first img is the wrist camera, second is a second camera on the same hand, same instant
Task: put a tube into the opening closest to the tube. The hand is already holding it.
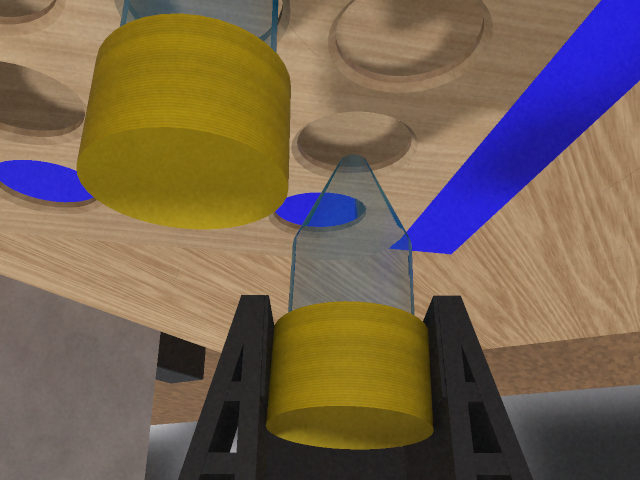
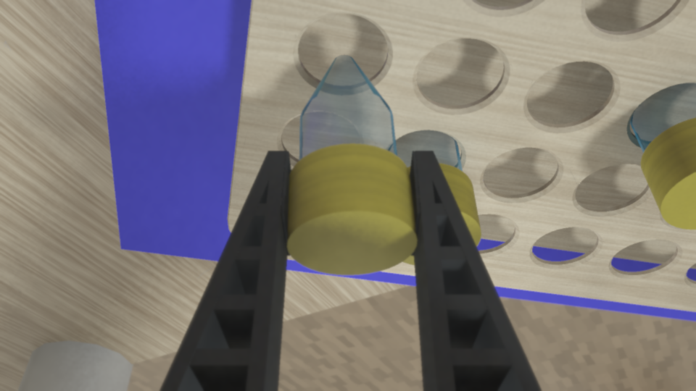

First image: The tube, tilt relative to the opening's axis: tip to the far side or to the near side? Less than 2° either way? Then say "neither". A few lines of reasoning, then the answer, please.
If it were straight, the tube would be seen about 59° from end-on
It's seen about 52° from end-on
Its back end leans 59 - 52 = 7° to the near side, so its tip points to the far side
Answer: far side
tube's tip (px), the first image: (353, 163)
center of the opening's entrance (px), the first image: (354, 149)
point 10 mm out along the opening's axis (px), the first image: (355, 196)
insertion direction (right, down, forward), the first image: [0.00, -0.91, 0.41]
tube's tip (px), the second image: (343, 63)
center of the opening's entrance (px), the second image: (343, 56)
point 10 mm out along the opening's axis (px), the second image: (342, 83)
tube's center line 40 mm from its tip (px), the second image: (350, 208)
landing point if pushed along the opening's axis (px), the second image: (344, 55)
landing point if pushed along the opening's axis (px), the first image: (353, 149)
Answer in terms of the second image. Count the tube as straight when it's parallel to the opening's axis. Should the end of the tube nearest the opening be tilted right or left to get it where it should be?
right
